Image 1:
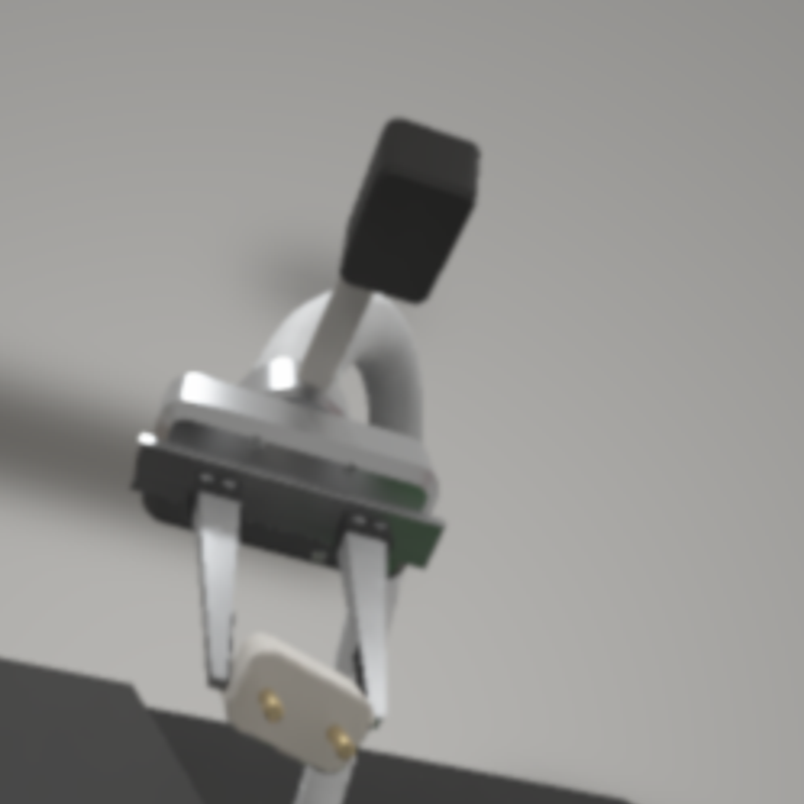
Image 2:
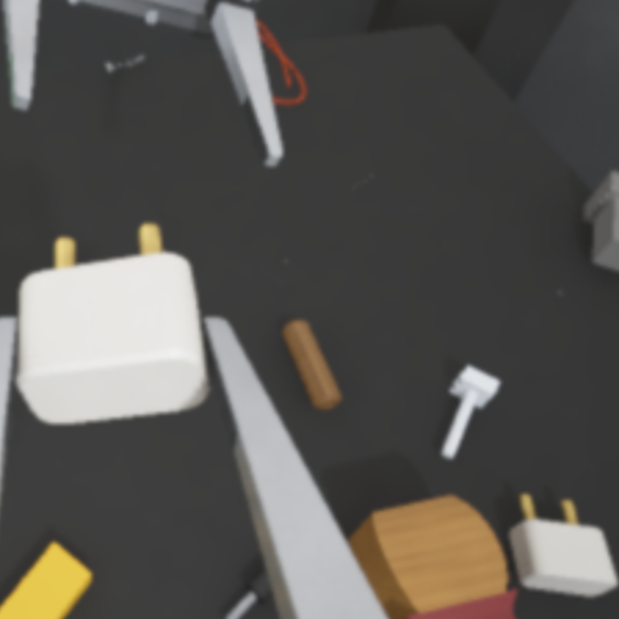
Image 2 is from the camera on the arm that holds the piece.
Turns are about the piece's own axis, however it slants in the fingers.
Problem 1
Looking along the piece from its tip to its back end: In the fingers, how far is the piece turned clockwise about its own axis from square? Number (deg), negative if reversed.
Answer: 14
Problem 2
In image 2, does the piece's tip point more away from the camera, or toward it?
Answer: Away
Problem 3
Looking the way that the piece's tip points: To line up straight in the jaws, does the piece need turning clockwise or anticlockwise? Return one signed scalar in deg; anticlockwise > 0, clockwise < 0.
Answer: -14
